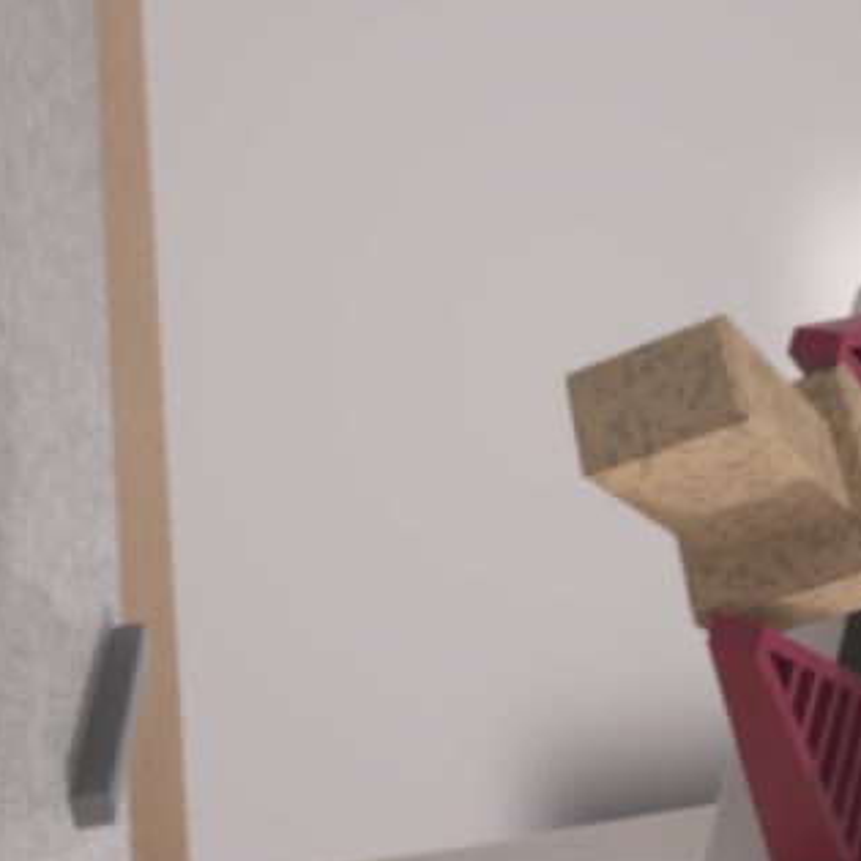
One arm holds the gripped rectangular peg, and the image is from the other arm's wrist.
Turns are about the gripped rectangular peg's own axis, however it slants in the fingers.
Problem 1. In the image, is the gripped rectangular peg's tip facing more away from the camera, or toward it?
toward
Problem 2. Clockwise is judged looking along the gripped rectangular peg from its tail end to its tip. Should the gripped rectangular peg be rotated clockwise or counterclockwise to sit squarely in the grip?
counterclockwise
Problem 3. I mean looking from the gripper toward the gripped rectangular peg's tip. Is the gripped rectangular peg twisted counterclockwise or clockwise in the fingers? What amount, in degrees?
clockwise, 30 degrees
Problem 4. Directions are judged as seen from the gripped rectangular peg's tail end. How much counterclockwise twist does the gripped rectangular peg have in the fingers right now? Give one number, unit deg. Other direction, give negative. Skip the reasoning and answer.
-30
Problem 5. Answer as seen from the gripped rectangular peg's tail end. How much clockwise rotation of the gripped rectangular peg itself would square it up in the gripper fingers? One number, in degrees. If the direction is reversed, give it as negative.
-30
